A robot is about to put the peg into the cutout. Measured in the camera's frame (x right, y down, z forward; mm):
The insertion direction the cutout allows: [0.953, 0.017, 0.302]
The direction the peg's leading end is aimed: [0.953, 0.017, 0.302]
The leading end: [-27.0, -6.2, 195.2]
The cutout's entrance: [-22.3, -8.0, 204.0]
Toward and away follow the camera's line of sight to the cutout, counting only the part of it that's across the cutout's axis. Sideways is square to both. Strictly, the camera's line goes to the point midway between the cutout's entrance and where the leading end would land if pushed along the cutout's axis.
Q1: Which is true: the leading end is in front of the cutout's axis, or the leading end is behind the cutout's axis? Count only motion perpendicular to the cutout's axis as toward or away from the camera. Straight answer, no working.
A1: In front
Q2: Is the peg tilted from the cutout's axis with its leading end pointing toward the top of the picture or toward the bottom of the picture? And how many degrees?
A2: 0 degrees
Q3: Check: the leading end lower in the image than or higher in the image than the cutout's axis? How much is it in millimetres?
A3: Lower, 1.7 mm
